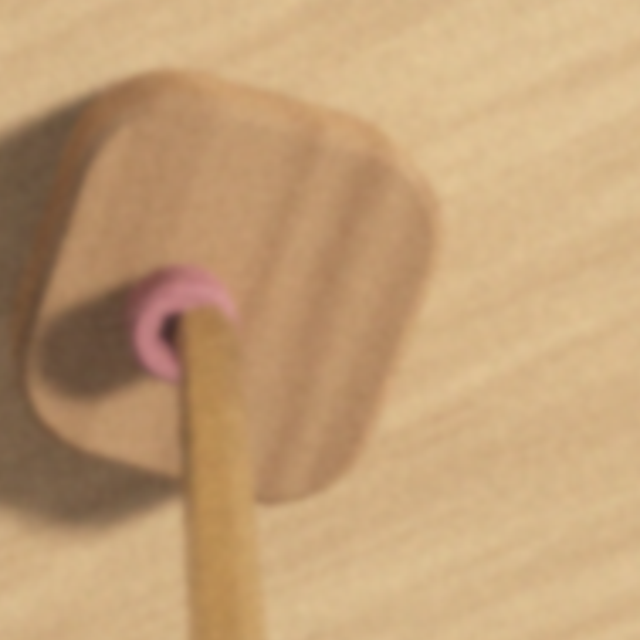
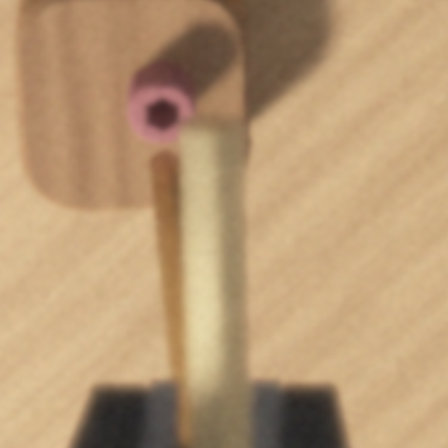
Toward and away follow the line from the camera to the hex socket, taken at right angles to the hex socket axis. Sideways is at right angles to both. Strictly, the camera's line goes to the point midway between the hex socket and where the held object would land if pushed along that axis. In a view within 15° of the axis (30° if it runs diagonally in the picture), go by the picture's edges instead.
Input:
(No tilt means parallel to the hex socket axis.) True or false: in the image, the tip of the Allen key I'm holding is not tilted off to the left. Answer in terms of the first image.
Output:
True
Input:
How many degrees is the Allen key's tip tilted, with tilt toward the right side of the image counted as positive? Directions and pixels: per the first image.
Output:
6.1°
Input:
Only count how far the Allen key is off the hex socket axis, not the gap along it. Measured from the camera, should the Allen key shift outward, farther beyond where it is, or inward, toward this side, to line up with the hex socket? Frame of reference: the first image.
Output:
Outward
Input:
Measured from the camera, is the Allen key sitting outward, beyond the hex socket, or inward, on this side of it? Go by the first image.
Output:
Inward
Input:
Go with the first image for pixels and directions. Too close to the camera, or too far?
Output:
Too close.
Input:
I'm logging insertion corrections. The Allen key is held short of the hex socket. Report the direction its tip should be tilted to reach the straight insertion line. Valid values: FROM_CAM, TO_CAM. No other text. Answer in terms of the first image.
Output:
FROM_CAM
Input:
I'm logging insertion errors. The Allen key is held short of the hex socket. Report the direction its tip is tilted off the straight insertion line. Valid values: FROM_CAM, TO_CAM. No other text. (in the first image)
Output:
TO_CAM
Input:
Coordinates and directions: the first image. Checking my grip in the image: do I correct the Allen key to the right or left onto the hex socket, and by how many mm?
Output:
Left, 1.2 mm
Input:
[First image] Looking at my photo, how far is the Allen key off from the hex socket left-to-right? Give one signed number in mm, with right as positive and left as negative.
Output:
+1.2 mm
